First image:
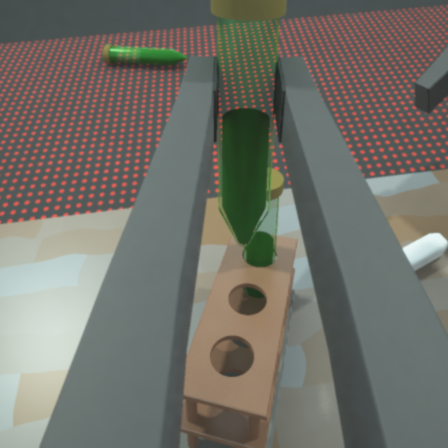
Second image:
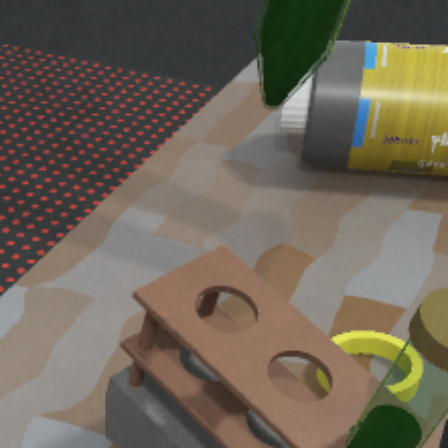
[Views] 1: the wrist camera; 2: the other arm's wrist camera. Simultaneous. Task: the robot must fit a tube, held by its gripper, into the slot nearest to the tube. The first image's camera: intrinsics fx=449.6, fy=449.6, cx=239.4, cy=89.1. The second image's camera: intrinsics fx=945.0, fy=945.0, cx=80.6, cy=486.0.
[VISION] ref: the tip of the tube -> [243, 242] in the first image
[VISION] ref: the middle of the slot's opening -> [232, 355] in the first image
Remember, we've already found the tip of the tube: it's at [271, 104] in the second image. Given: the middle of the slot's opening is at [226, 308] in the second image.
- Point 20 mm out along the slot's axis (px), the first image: [232, 322]
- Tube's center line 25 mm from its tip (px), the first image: [244, 185]
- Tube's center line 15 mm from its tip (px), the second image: [290, 46]
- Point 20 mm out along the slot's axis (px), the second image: [244, 259]
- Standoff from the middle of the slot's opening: 68.5 mm
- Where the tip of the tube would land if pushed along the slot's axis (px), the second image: [204, 305]
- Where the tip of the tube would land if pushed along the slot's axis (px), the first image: [240, 368]
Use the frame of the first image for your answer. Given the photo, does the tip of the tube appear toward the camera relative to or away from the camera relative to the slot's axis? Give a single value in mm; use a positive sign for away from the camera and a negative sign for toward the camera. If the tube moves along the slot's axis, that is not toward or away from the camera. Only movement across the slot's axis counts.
-5.8
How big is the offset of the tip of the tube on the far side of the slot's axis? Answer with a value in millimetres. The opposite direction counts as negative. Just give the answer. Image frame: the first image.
-5.8
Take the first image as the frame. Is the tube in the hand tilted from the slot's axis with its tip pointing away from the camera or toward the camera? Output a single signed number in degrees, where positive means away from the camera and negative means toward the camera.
0.0
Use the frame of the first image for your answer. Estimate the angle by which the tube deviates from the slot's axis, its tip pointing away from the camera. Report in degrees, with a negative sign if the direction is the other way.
0.0
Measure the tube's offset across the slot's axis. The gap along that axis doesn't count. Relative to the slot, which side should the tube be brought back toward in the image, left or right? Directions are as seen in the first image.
Left
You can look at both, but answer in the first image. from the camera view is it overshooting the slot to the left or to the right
to the right
